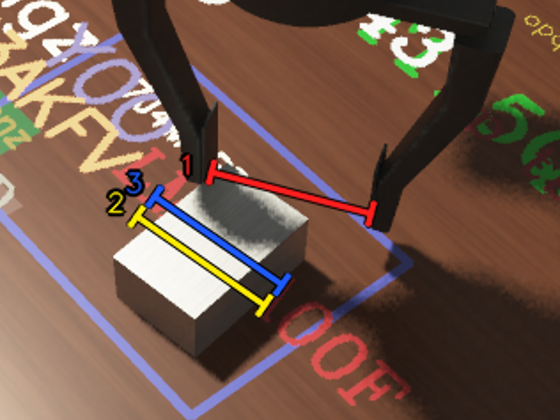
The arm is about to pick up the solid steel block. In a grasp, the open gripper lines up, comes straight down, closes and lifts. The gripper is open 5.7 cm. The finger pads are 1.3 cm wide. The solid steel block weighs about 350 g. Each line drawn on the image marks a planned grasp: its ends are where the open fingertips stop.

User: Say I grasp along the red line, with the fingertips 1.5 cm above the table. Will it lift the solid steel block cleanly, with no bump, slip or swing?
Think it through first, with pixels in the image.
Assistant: Open fingertips: (211, 172) and (371, 213)
Way in: clear.
The fingers overlap it by 0.7 cm from their tips.
They meet a corner or a slope.
That's too steep for friction to hold.
Answer: No.
